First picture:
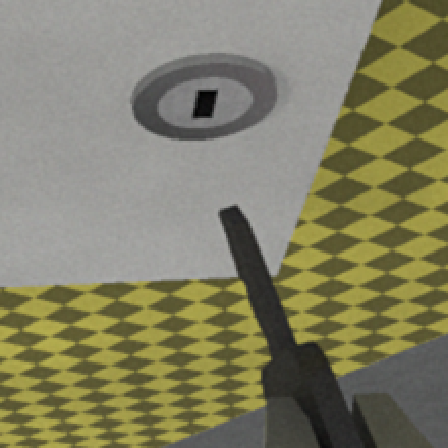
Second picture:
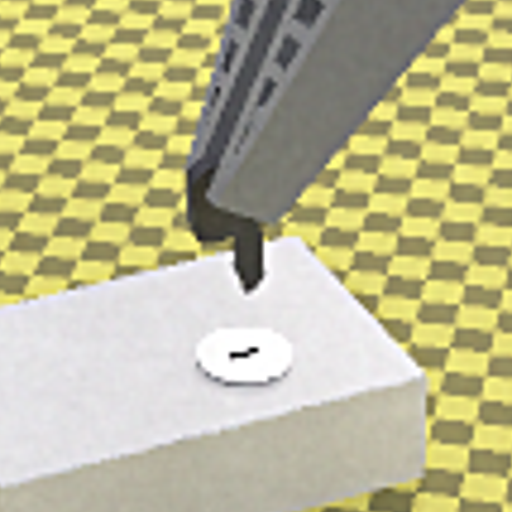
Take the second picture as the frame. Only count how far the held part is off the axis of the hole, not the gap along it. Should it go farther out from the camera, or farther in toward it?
Farther out from the camera, 1 mm.
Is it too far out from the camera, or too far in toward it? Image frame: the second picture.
Too far in toward the camera, 1 mm.
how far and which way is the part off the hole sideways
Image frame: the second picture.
1 mm right
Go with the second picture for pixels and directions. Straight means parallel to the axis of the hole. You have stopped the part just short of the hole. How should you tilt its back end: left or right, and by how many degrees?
Right, 3°
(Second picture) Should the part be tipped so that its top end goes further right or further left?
right
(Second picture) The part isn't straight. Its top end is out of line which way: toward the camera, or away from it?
toward
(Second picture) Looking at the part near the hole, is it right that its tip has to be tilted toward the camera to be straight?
Yes
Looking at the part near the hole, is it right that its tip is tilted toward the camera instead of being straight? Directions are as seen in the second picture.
No
